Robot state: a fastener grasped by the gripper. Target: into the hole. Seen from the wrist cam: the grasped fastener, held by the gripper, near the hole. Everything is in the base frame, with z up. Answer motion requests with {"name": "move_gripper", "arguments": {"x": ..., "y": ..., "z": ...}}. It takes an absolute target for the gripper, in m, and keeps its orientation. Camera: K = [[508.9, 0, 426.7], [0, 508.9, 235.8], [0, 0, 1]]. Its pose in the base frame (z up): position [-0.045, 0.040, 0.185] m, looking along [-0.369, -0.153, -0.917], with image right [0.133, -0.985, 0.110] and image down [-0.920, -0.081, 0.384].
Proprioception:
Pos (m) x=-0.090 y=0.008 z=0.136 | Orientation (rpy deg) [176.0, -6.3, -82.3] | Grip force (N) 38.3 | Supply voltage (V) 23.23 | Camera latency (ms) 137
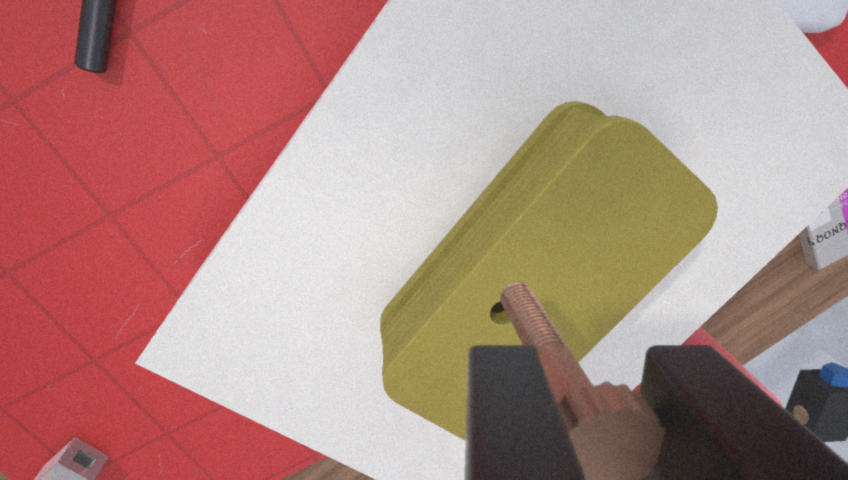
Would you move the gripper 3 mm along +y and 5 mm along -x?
{"name": "move_gripper", "arguments": {"x": -0.095, "y": 0.011, "z": 0.136}}
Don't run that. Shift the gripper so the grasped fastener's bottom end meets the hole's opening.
{"name": "move_gripper", "arguments": {"x": -0.106, "y": 0.001, "z": 0.114}}
